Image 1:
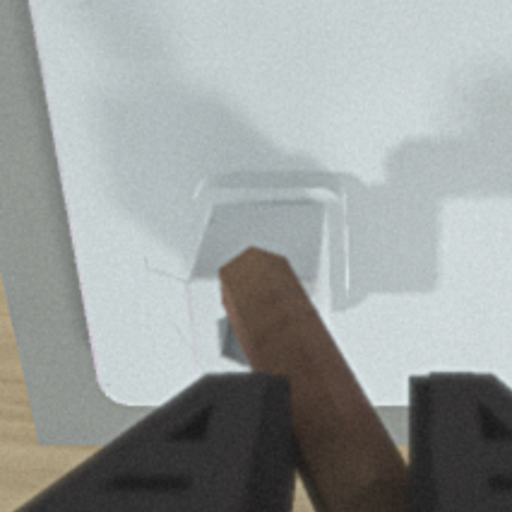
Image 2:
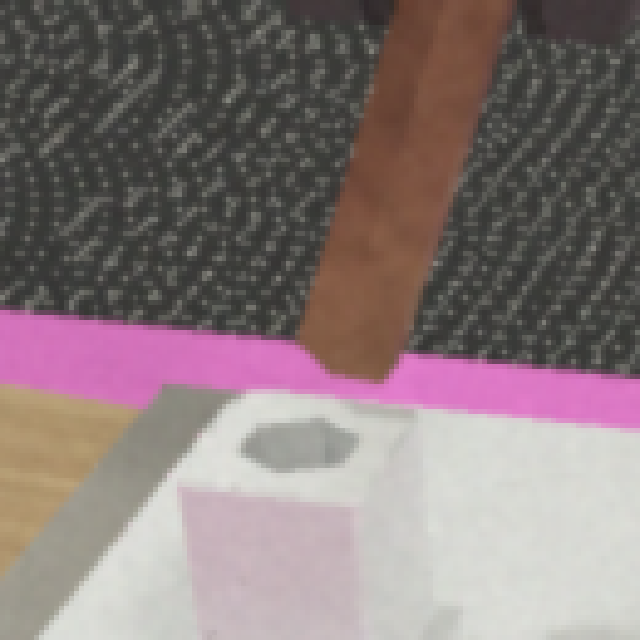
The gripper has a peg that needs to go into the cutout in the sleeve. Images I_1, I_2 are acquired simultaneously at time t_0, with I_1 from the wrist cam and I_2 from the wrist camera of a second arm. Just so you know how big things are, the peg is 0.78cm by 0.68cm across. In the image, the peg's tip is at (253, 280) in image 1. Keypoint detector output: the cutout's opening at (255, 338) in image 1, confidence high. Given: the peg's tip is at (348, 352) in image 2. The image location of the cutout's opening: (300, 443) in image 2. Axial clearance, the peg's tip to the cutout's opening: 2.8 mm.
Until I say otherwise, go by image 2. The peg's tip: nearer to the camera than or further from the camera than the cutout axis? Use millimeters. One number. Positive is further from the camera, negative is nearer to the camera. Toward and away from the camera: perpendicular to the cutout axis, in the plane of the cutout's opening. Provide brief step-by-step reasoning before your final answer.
Image 2: tip at (348, 352), cutout at (300, 443)
Image 1: tip at (253, 280), cutout at (255, 338)
Let g be the gap along the axis, d the offset away from image 2's camera, and s the offset to the right in image 2
s ≈ 4.0 mm
In image 2 it looks 6.0 mm out along the axis: 0.9 g + 0.44 d = 6.0
In image 1 it looks -5.6 mm out along the axis: 0.59 g - 0.67 d - 0.46 s = -5.6
Solving: g = 2.7 mm, d = 8.0 mm
=> 8.0
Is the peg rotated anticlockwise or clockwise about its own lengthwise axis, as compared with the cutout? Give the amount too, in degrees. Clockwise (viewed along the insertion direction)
0 degrees
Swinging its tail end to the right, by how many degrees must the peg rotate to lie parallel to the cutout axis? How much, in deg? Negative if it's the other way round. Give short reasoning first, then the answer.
Tip at (348, 352)
20 mm back along its center line: (427, 97)
If it were straight, that would be at (323, 70)
The difference has a component of 100.7 px to the right
At about 14.89 px/mm, that's 100.7 / 14.89 = 6.8 mm
Its tail end leans asin(6.8 / 20) = 20° that way, so its tip points to the left
=> -20
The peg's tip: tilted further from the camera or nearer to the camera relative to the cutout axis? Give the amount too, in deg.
Further, 7 degrees
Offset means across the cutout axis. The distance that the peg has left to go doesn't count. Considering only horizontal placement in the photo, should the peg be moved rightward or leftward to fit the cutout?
It should be moved leftward.
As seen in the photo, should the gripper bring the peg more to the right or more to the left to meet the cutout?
It should bring it more to the left.
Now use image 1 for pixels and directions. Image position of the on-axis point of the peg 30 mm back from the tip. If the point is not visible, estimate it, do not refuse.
(351, 470)
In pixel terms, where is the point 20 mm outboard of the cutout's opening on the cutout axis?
(230, 468)
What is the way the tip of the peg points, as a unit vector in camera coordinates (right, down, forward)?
[-0.36, -0.48, 0.80]
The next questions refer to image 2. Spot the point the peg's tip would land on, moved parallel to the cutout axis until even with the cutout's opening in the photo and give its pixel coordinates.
(351, 388)
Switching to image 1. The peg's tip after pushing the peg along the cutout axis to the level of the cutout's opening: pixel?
(256, 265)
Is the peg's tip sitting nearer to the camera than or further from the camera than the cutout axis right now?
Nearer
